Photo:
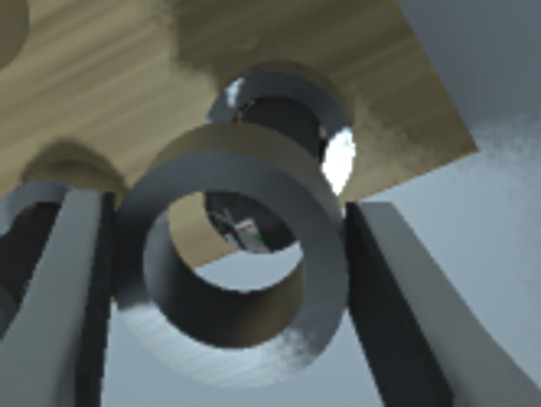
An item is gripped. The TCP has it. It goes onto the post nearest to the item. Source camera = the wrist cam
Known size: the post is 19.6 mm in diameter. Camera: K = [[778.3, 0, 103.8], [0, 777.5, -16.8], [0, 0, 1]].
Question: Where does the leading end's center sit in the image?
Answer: (236, 222)
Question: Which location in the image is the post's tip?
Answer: (255, 203)
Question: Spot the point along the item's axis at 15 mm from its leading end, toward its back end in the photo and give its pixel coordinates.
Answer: (226, 257)
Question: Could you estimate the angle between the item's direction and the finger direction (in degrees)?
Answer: 13.9°
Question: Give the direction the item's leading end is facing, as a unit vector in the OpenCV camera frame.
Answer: [0.27, -0.05, 0.96]
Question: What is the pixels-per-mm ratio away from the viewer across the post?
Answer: 5.4
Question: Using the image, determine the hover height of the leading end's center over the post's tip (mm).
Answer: 10 mm
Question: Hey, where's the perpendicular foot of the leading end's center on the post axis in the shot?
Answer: (249, 223)
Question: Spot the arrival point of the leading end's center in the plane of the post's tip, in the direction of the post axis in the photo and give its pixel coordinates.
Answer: (244, 203)
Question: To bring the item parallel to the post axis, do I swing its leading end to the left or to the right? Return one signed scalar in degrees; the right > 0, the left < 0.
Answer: 1.6
